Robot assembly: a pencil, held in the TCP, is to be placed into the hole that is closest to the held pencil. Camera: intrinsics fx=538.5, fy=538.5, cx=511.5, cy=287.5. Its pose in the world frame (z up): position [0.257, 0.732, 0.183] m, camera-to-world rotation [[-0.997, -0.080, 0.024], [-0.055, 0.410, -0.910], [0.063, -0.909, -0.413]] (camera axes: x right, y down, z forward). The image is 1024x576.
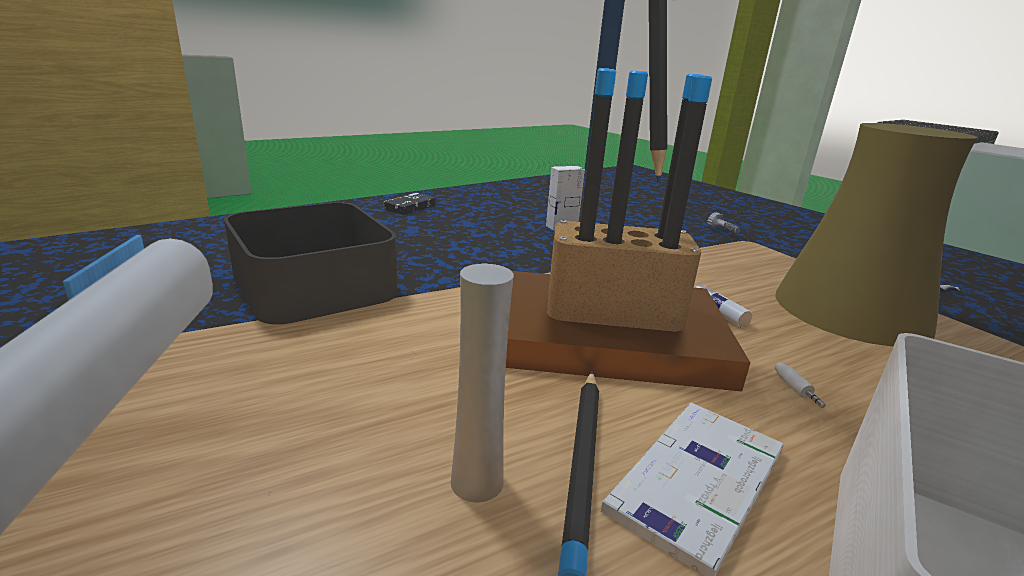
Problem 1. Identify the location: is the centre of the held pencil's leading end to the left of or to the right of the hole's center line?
right
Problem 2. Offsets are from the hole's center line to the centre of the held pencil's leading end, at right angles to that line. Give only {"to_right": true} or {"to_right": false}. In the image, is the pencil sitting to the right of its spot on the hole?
{"to_right": true}
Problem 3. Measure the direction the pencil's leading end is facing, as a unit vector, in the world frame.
[-0.15, 0.15, -0.98]
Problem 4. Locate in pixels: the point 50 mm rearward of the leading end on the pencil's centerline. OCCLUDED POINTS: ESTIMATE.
(658, 93)
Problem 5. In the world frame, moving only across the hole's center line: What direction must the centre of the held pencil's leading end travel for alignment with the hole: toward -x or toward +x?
+x
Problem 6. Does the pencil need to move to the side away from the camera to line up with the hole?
Yes
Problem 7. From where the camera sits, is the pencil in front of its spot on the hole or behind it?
in front
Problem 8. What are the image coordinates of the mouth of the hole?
(641, 242)
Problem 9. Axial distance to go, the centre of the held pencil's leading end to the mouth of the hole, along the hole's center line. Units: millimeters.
39.1 mm
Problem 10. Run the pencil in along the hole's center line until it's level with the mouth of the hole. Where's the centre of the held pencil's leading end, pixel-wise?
(647, 246)
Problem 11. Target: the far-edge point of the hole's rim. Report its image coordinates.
(642, 239)
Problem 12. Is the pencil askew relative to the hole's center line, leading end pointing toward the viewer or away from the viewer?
toward
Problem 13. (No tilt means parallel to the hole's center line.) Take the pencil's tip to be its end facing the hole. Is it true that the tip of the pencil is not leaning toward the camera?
No
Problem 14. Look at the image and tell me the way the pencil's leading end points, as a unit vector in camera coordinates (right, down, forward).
[0.08, 0.96, 0.27]
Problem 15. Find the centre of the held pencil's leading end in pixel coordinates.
(658, 183)
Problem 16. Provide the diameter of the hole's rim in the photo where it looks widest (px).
23 px
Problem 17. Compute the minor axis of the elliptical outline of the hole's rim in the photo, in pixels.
7 px
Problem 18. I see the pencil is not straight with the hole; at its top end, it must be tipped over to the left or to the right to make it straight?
It must be tipped to the right.
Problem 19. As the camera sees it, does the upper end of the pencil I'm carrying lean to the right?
No
